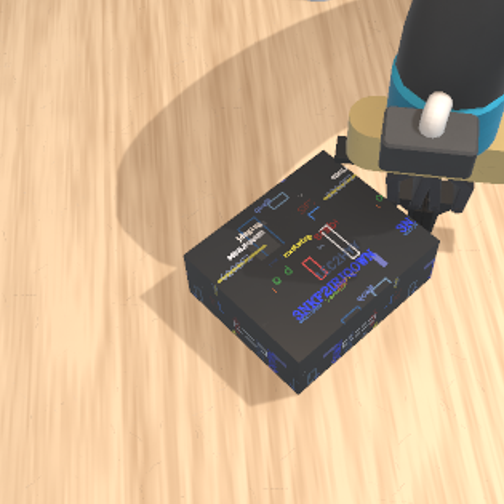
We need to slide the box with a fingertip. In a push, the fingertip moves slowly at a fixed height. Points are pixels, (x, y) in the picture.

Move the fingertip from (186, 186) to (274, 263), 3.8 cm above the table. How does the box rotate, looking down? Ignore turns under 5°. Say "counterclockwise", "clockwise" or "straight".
counterclockwise
